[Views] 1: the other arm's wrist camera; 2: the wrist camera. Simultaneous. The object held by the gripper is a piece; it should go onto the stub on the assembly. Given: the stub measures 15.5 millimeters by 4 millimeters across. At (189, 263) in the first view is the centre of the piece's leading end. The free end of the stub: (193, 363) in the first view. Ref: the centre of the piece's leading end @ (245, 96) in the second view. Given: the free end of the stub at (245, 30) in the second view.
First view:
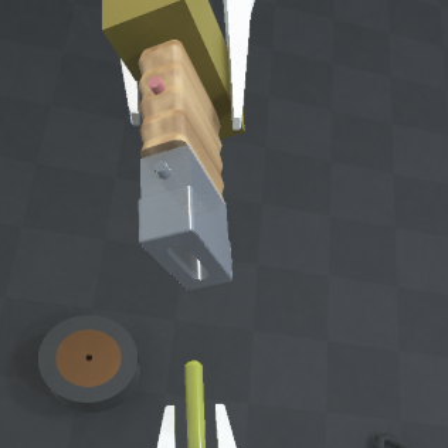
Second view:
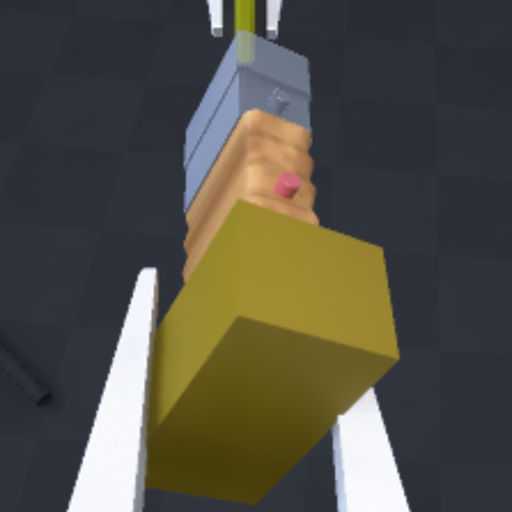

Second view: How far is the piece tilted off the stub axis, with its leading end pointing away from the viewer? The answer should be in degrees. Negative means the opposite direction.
-15
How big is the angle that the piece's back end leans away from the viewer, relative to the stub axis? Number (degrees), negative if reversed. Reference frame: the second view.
15
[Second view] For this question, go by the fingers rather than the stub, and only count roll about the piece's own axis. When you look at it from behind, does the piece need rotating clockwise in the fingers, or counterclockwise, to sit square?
counterclockwise
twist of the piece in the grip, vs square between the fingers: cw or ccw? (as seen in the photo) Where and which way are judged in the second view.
cw
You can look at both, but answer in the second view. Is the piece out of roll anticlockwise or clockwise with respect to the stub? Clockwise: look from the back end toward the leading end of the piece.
Clockwise
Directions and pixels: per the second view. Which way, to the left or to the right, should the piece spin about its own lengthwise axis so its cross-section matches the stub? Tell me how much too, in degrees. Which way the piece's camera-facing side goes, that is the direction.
Left, 24 degrees
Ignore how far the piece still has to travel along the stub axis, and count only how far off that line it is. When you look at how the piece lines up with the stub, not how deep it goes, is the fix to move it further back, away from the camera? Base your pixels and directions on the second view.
No
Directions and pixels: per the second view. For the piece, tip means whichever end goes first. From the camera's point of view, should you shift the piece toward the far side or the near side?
The near side
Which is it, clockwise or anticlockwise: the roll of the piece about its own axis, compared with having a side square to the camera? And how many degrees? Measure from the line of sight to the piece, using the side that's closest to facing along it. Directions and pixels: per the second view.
Clockwise, 25 degrees
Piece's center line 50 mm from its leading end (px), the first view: (182, 90)
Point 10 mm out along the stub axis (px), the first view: (191, 320)
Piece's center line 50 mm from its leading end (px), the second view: (247, 311)
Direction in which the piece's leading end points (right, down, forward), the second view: [-0.10, -0.77, 0.63]
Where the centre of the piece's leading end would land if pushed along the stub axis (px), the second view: (245, 53)
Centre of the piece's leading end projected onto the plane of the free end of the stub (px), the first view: (193, 364)
